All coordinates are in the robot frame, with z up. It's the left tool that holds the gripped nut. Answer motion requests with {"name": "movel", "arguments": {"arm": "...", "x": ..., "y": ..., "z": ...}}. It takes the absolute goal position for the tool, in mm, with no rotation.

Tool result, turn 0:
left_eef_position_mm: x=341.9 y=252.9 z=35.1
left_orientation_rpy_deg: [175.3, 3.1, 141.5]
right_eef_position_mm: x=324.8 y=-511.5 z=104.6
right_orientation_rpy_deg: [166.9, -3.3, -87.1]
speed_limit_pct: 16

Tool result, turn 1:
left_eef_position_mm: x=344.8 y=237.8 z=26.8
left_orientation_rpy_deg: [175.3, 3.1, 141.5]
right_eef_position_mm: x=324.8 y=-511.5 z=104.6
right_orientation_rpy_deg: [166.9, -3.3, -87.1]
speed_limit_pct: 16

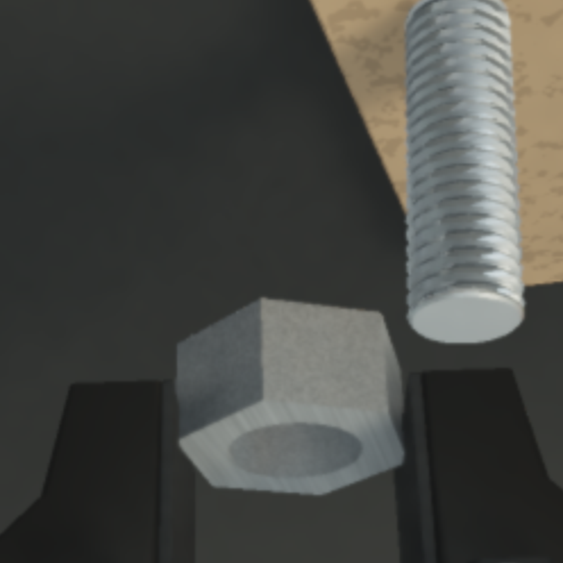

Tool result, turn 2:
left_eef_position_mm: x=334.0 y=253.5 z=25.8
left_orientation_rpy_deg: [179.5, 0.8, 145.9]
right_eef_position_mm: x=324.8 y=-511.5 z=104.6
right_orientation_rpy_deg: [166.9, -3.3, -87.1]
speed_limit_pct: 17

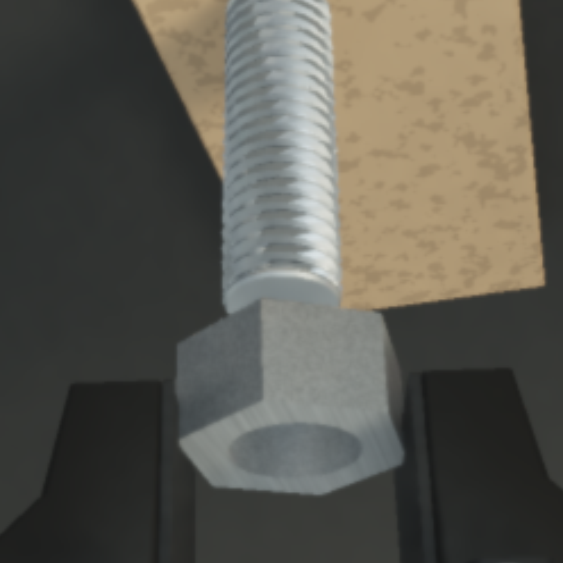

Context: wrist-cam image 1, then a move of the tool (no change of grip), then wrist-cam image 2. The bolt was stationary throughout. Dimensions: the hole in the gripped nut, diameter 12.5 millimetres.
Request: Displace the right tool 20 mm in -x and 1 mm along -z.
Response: {"name": "movel", "arguments": {"arm": "right", "x": 304.8, "y": -511.5, "z": 103.6}}

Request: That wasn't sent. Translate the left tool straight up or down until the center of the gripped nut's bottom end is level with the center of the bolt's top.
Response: {"name": "movel", "arguments": {"arm": "left", "x": 334.0, "y": 253.5, "z": 20.1}}
